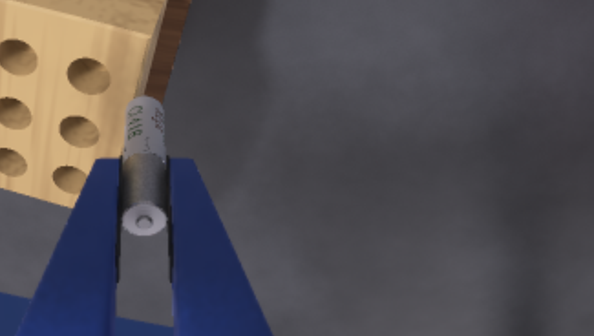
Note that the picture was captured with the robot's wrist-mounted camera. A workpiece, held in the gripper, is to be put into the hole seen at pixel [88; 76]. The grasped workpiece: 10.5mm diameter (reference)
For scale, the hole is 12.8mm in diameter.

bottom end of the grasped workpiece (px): (144, 111)
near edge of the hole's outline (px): (94, 59)
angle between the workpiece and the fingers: 1°
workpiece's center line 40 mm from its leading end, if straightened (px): (111, 216)
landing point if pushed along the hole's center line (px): (148, 98)
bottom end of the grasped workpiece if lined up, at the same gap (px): (83, 89)
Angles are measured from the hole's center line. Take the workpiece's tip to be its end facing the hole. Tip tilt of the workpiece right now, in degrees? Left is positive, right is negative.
+9°
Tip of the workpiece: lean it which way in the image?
Right
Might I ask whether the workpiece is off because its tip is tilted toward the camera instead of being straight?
No
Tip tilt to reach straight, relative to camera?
8° toward the camera.
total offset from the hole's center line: 18.0 mm
